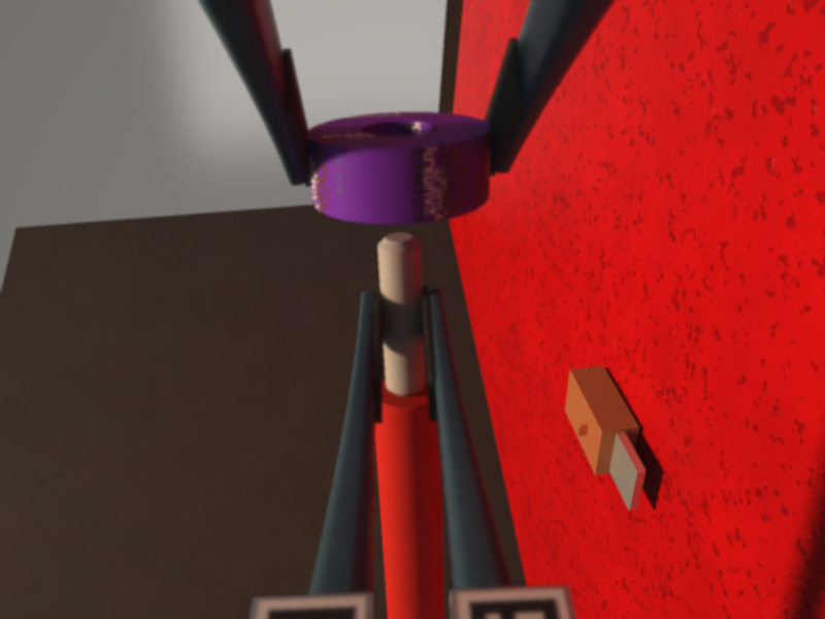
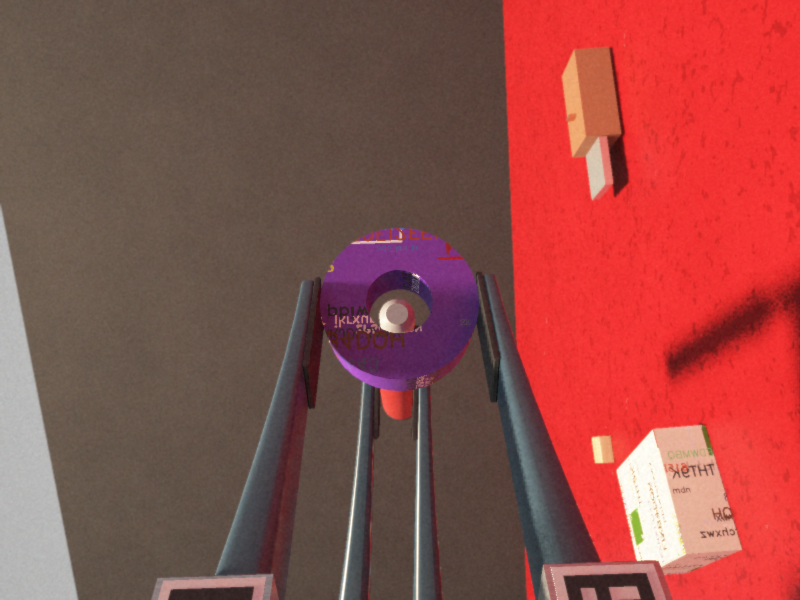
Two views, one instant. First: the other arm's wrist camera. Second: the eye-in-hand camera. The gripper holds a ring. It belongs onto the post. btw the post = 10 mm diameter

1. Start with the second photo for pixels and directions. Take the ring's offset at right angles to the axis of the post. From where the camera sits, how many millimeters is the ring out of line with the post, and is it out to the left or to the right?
1 mm, to the right

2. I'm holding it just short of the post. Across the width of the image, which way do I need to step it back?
To the left.

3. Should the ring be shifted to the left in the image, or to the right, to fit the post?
It should be shifted to the left.

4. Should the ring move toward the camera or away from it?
away

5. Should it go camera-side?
No.

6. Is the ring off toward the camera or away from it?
toward
